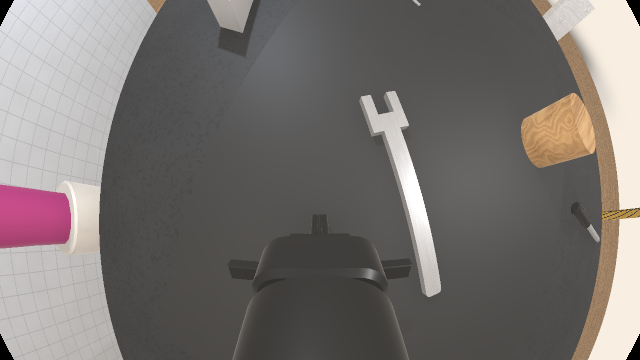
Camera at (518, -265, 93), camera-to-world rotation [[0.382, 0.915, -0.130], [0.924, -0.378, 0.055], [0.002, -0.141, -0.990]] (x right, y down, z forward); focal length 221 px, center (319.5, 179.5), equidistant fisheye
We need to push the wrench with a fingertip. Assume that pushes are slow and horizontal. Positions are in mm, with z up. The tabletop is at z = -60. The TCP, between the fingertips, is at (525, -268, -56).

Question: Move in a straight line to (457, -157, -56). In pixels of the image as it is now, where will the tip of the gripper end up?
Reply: (412, 88)

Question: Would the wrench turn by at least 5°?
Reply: Yes

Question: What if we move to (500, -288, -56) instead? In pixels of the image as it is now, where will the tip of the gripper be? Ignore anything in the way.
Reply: (278, 199)
